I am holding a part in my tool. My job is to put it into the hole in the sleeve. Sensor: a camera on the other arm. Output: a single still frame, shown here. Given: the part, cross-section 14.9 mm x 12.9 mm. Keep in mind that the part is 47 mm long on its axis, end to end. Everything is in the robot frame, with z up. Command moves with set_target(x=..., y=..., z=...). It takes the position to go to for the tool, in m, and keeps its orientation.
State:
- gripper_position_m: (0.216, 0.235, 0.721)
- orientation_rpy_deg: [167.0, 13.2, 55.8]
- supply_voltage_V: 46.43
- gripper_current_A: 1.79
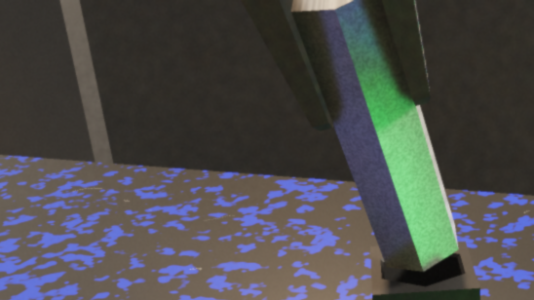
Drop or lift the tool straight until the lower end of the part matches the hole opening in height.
set_target(x=0.216, y=0.235, z=0.717)

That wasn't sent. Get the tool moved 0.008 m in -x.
set_target(x=0.208, y=0.235, z=0.721)
